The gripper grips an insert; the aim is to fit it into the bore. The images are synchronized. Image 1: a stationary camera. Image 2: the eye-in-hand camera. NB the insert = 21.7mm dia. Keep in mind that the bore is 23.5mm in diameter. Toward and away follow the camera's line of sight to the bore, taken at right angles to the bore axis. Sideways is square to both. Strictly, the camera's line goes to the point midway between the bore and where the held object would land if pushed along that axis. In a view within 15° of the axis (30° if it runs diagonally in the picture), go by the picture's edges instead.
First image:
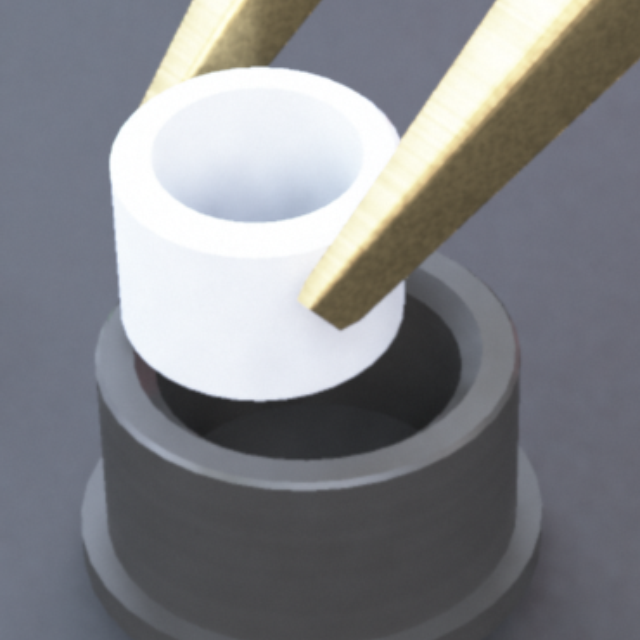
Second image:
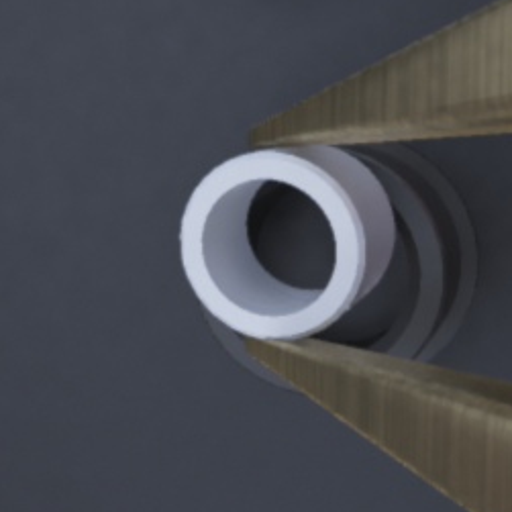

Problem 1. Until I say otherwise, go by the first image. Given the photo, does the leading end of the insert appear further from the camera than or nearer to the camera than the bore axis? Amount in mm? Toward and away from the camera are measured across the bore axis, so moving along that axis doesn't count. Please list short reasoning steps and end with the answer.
The first image: leading end at (263, 302), bore at (308, 348)
The second image: leading end at (306, 228), bore at (310, 271)
Let g be the gap along the axis, d the offset away from the first image's camera, and s the offset to the right in the first image
s ≈ -3.4 mm
In the first image it looks 3.6 mm out along the axis: 0.78 g + 0.62 d + 0.01 s = 3.6
In the second image it looks -2.0 mm out along the axis: 0.27 g - 0.85 d - 0.45 s = -2.0
Solving: g = 1.1 mm, d = 4.5 mm
Final answer: 4.5 mm further
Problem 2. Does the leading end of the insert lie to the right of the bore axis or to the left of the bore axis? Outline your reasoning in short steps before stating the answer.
Leading end at (263, 302), bore at (308, 348)
Gap along the axis ≈ 1.1 mm
Pushed straight in, it lands at (263, 313)
Its miss has a component of 44.3 px to the left
Scale that way ≈ 13.04 px/mm
Offset = 44.3 / 13.04 = 3.4 mm
Final answer: left
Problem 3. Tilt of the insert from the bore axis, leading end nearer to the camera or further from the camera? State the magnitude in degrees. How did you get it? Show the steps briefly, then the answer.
Leading end at (263, 302)
10 mm back along its center line: (259, 204)
If it were straight, that would be at (259, 198)
The difference has a component of 6.5 px nearer to the camera
At about 7.77 px/mm, that's 6.5 / 7.77 = 0.8 mm
Its tail end leans asin(0.8 / 10) = 5° that way, so its leading end points further from the camera
Final answer: 5° further
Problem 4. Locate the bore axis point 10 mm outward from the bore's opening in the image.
(306, 243)
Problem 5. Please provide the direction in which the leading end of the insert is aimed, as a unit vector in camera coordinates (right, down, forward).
[-0.06, 0.72, 0.69]
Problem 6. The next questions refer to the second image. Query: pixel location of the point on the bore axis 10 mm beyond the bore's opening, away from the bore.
(289, 281)
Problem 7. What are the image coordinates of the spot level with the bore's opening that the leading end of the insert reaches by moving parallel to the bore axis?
(308, 227)
